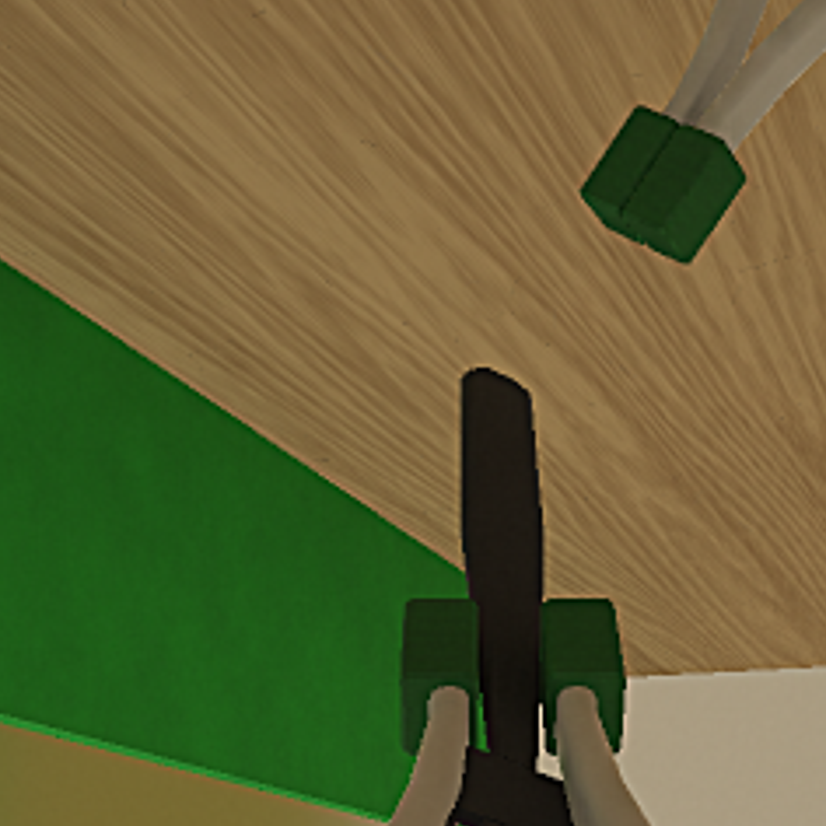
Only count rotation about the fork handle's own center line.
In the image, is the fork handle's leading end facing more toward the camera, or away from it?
Away

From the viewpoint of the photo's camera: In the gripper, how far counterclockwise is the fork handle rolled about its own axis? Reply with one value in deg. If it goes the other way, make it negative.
-26
